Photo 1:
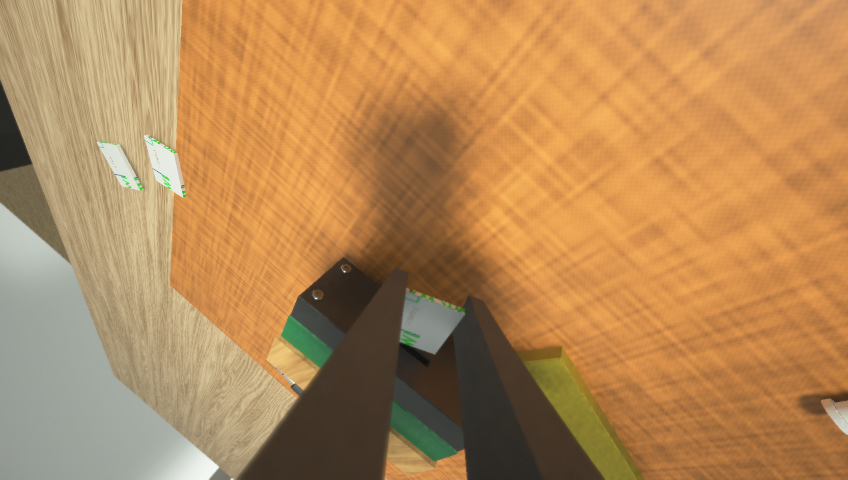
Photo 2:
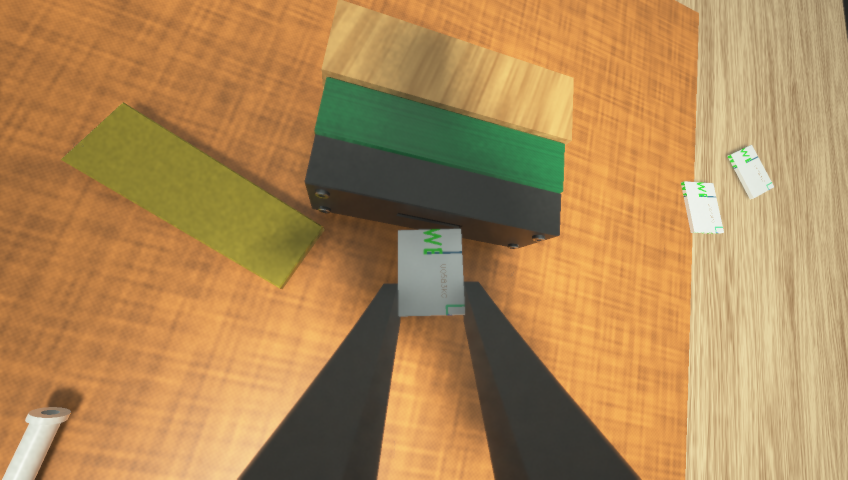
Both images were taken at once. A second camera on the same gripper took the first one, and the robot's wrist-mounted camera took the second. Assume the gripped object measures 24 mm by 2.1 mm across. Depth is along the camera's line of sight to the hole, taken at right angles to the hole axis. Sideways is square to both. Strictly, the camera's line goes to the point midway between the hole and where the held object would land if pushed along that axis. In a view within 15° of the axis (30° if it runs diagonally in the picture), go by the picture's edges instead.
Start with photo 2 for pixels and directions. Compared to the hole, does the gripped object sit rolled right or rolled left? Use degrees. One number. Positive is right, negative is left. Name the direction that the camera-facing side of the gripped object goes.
-16

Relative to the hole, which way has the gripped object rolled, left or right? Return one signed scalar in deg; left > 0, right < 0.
16

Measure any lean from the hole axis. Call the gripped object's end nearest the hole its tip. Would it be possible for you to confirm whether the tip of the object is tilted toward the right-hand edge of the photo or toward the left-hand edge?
It is tilted toward the left-hand edge.

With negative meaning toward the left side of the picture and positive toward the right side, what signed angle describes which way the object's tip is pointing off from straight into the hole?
-9°

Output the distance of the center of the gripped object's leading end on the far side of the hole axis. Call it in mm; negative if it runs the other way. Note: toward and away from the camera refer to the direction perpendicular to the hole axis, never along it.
-0.9

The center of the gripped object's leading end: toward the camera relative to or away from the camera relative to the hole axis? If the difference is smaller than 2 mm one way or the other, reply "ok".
ok

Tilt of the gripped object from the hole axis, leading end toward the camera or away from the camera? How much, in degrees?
1° toward

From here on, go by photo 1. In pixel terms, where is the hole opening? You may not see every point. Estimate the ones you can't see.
(406, 345)

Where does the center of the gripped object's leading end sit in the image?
(408, 343)

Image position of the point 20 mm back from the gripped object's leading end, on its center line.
(423, 317)

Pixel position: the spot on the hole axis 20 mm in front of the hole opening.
(427, 325)

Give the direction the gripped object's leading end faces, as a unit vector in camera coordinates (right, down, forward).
[-0.32, 0.69, 0.65]

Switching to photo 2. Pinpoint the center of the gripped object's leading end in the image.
(429, 229)

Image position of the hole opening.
(429, 220)

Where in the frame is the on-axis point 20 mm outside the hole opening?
(423, 271)

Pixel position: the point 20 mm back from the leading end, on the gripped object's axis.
(430, 282)

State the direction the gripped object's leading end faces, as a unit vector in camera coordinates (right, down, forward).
[-0.02, -0.98, 0.20]

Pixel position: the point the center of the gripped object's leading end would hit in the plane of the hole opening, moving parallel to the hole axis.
(430, 220)

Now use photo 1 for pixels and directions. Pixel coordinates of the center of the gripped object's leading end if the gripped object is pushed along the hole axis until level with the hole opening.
(404, 346)

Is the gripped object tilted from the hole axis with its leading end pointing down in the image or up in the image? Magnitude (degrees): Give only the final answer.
8° down

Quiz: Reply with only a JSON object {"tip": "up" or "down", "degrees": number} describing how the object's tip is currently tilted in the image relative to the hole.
{"tip": "down", "degrees": 8}

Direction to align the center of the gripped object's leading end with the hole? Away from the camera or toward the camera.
Away

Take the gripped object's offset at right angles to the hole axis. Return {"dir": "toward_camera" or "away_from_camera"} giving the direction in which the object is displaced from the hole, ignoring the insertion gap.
{"dir": "toward_camera"}
